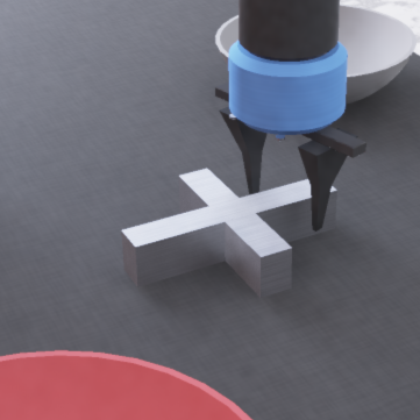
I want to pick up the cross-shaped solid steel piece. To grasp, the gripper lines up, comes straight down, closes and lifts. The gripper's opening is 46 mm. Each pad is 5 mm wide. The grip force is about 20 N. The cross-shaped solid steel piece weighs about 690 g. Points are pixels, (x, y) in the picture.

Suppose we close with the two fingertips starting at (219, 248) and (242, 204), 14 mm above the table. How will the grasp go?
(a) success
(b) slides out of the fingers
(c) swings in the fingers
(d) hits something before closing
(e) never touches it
a
